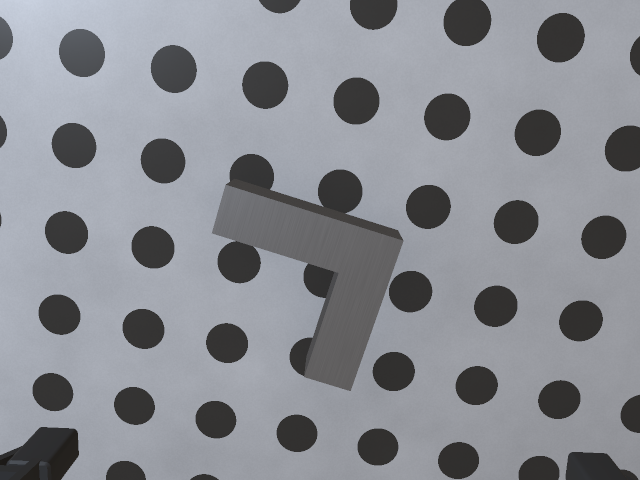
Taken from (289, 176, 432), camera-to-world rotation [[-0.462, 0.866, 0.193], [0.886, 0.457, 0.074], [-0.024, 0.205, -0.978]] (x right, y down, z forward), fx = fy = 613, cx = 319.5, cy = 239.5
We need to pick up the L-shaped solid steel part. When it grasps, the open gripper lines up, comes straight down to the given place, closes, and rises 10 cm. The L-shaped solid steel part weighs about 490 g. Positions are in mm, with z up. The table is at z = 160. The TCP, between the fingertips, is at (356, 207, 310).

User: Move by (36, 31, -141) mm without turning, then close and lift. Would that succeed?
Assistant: No.
